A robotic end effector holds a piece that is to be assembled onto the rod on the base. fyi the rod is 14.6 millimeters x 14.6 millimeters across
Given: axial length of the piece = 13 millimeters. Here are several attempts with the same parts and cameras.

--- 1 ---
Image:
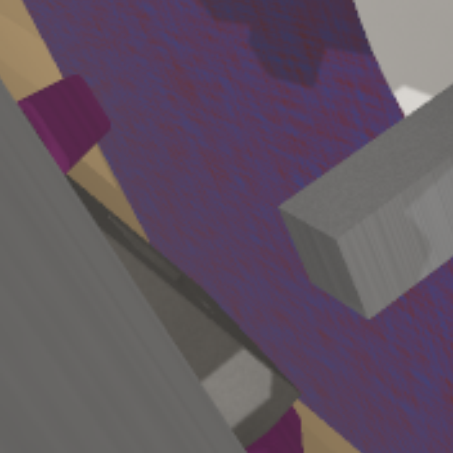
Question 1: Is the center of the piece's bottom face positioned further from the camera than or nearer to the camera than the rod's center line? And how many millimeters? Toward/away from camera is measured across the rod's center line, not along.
Further, 10.1 mm

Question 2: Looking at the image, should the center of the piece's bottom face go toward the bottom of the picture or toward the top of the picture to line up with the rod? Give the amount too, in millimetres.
Down, 13.7 mm

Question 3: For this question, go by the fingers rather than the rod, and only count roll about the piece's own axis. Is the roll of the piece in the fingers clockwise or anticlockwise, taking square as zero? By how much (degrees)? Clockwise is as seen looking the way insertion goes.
Clockwise, 17°

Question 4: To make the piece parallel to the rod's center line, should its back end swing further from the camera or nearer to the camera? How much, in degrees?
Nearer, 15°

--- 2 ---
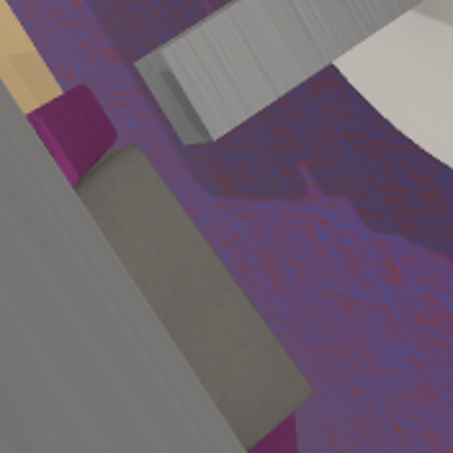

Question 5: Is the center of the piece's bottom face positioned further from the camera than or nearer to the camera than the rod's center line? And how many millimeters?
Further, 3.1 mm

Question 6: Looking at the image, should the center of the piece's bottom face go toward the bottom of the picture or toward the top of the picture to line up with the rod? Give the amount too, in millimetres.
Up, 21.2 mm

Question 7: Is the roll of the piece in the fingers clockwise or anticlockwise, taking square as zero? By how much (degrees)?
0°

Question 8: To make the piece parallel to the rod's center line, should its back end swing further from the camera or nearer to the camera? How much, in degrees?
Further, 2°

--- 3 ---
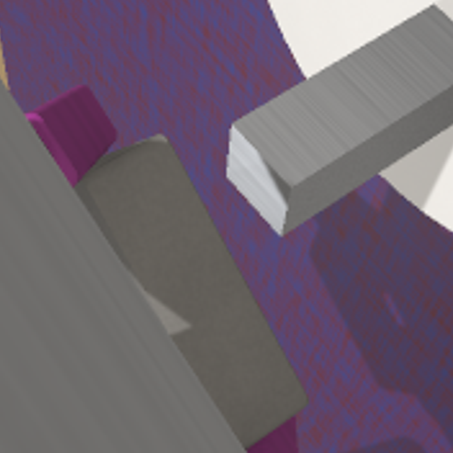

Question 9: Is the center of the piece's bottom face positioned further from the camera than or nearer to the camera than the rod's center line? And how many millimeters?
Nearer, 4.5 mm

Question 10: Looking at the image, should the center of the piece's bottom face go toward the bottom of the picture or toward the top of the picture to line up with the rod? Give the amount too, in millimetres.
Up, 6.0 mm

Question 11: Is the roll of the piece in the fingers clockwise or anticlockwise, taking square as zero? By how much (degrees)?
0°

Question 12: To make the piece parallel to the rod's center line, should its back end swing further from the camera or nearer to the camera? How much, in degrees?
0°

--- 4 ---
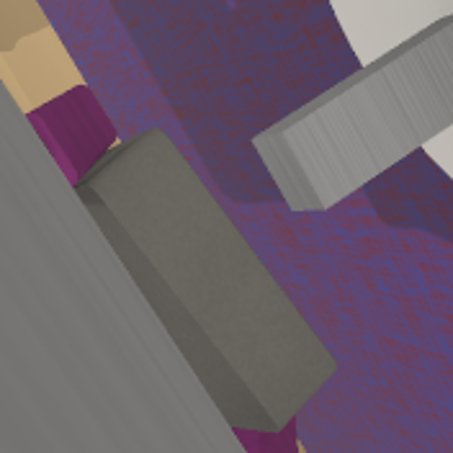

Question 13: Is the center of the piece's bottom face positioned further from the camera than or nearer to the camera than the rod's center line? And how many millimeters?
Nearer, 14.4 mm

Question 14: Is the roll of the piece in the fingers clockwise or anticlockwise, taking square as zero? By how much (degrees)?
0°

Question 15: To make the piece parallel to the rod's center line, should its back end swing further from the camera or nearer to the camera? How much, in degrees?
Further, 10°

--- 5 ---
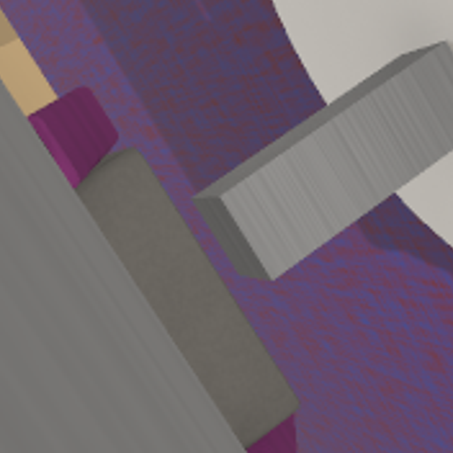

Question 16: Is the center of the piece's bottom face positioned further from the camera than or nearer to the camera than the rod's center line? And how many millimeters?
0.0 mm

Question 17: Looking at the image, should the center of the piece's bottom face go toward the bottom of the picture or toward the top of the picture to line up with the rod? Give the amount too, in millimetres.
0.0 mm

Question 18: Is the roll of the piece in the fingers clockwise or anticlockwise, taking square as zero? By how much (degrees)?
0°

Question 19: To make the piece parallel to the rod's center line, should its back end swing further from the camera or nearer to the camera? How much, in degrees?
0°

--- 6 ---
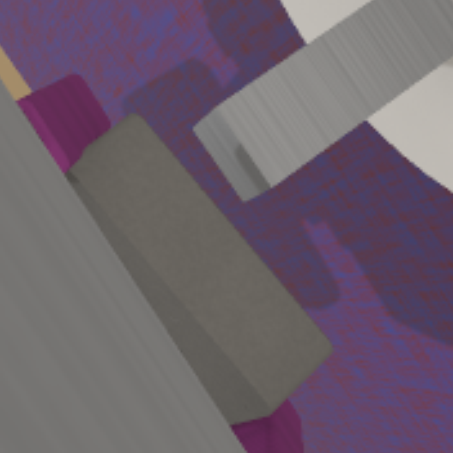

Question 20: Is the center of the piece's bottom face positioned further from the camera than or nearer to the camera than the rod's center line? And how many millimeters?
Nearer, 2.5 mm

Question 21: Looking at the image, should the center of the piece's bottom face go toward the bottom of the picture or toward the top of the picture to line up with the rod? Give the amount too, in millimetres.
Up, 9.6 mm

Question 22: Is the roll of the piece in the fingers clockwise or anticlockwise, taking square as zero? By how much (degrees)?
Anticlockwise, 11°

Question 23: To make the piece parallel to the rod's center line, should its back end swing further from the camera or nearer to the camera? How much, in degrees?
Further, 9°

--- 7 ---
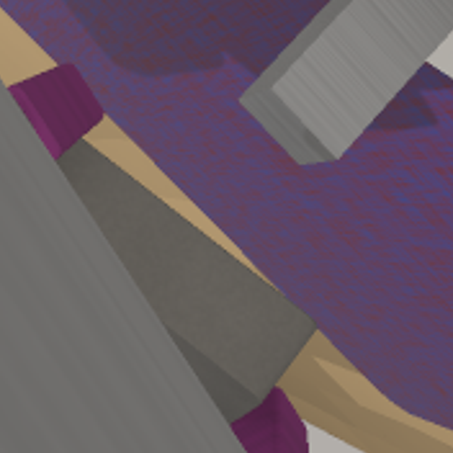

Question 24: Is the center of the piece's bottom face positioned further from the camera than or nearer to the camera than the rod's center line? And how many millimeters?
Further, 0.5 mm

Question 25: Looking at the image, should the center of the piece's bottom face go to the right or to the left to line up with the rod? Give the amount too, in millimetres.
Left, 1.8 mm

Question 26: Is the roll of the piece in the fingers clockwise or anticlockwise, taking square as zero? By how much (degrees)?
Anticlockwise, 20°

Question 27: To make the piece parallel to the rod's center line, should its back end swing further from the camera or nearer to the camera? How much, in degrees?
Further, 5°
